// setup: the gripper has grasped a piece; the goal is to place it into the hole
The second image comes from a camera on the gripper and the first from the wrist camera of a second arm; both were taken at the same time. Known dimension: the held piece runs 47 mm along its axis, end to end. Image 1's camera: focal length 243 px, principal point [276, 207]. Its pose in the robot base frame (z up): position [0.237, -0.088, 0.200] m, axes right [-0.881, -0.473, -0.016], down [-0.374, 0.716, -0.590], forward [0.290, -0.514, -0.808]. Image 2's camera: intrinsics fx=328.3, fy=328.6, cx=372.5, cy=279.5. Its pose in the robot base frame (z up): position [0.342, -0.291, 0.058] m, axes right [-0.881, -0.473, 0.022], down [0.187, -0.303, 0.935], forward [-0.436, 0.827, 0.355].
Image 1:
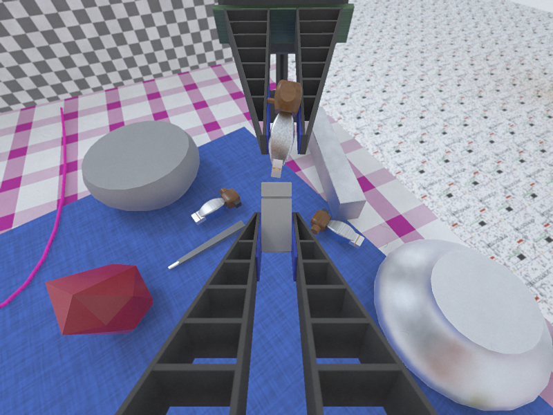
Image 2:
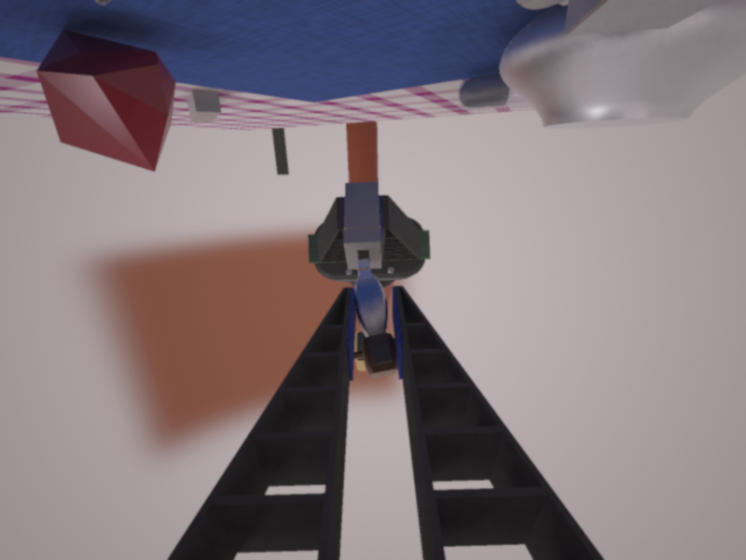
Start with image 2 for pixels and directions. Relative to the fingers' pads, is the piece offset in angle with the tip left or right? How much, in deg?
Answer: 9° left
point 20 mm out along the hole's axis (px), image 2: [364, 297]
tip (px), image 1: [275, 177]
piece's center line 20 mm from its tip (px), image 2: [371, 307]
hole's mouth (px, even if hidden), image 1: [276, 183]
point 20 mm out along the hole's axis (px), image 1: [276, 146]
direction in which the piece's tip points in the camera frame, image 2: [-0.18, -0.90, 0.40]
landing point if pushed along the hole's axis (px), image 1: [275, 183]
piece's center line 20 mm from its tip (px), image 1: [281, 139]
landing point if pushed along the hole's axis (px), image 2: [362, 258]
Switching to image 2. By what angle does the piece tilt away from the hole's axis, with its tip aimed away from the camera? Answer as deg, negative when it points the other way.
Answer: -6
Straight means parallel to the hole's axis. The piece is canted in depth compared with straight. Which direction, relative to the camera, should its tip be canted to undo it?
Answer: Away from the camera
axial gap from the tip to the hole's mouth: 3.3 mm
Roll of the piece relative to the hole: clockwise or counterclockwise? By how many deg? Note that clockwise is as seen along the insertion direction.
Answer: 1° clockwise
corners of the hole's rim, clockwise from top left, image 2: [356, 250], [369, 249], [369, 262], [358, 263]
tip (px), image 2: [362, 264]
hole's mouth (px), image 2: [363, 256]
